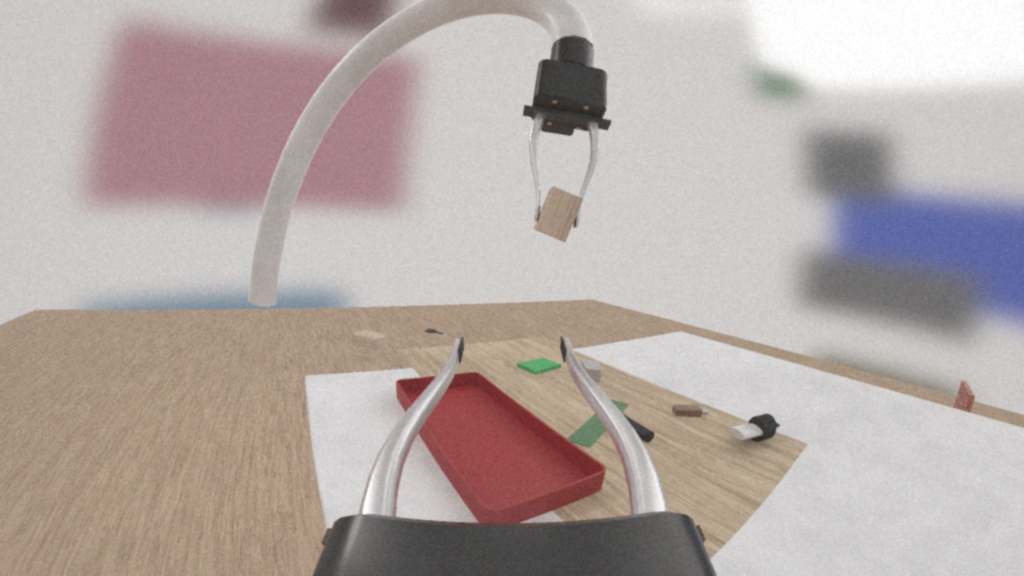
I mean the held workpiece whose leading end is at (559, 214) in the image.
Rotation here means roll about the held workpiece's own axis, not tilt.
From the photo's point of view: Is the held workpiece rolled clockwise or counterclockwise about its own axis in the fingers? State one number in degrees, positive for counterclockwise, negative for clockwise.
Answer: -14

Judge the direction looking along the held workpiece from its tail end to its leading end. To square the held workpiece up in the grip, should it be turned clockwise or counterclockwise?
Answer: Clockwise
